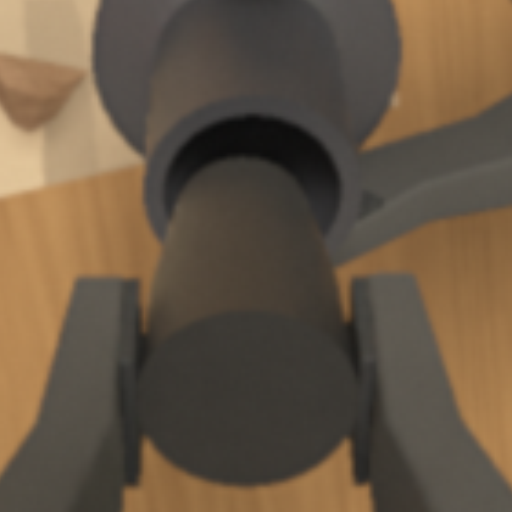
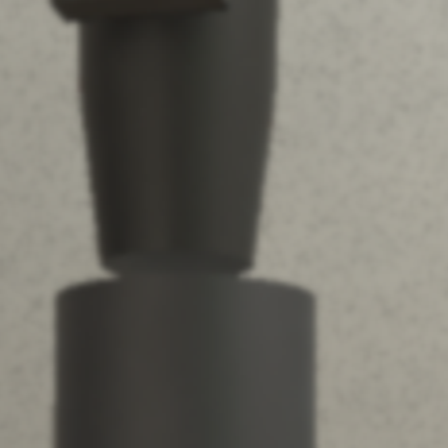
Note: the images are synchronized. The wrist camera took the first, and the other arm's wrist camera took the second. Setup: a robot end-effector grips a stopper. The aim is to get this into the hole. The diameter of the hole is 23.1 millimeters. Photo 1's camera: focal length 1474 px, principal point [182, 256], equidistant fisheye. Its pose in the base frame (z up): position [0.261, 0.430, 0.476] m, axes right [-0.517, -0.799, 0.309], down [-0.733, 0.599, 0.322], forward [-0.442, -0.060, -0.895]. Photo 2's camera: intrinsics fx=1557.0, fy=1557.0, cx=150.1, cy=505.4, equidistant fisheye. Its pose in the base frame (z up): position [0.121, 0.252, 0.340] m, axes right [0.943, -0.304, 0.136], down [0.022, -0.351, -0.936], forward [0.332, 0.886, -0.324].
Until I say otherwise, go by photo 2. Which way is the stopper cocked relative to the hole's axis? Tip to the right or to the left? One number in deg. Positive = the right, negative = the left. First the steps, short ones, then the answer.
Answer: Tip at [176, 266]
20 mm back along its center line: [177, 92]
If it were straight, that would be at [177, 92]
The difference has a component of 0.0 px to the left
At about 8.96 px/mm, that's 0.0 / 8.96 = 0.0 mm
Its back end leans asin(0.0 / 20) = 0° that way
Answer: 0

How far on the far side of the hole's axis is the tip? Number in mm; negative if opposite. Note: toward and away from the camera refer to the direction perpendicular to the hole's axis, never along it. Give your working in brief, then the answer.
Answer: Photo 2: tip at [176, 266], hole at [185, 297]
Photo 1: tip at [242, 217], hole at [252, 194]
Let g be the gap along the axis, d the offset away from photo 2's camera, and s the offset to the right in photo 2
s ≈ -1.0 mm
In photo 2 it looks 3.4 mm out along the axis: 0.98 g - 0.17 d = 3.4
In photo 1 it looks -1.4 mm across the axis (right is positive): -0.99 d - 0.13 s = -1.4
Solving: g = 3.7 mm, d = 1.5 mm
Answer: 1.5
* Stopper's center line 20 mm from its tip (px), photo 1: [244, 305]
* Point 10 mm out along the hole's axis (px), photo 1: [253, 234]
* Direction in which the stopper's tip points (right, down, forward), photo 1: [0.02, -0.53, 0.85]
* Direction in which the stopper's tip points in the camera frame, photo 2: [-0.01, 1.00, -0.04]
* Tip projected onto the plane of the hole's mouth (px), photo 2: [176, 300]
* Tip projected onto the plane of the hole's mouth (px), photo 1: [242, 202]
